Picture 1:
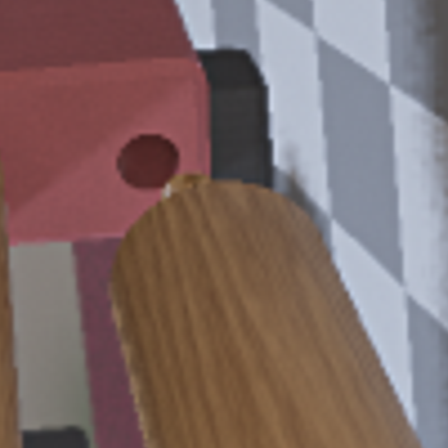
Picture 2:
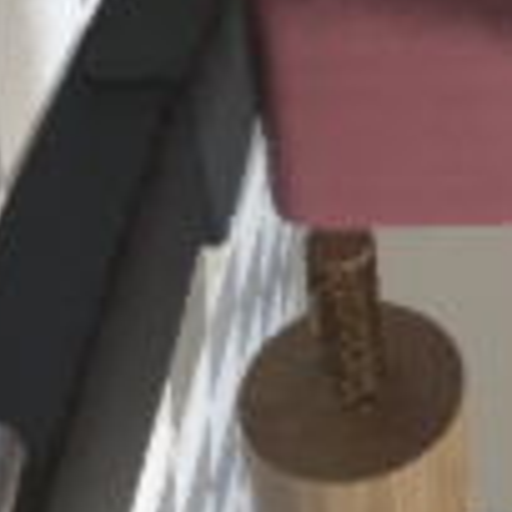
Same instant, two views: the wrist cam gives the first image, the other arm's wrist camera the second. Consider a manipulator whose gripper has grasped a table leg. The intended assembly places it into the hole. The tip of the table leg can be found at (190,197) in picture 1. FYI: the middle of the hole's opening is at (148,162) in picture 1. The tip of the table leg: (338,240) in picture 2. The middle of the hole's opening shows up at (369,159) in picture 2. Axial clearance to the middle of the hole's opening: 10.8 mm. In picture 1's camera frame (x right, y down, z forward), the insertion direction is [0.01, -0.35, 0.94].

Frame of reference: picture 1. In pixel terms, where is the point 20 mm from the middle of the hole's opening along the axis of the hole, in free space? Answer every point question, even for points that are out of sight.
(167,233)

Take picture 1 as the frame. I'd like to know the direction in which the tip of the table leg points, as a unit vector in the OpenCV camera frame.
[0.00, -0.33, 0.94]

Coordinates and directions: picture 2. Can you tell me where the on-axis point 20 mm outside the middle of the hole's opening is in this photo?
(382,302)

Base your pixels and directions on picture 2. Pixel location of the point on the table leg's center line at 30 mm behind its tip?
(356,432)

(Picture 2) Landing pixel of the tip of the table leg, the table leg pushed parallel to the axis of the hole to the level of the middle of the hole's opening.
(330,160)

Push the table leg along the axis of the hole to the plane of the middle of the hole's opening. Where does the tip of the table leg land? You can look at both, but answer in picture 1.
(178,160)

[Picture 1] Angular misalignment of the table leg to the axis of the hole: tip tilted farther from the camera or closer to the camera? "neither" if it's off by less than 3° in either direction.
neither

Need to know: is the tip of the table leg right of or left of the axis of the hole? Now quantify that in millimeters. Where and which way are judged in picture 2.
Left, 4.0 mm

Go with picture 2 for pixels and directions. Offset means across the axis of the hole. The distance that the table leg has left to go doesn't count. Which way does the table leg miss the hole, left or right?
left
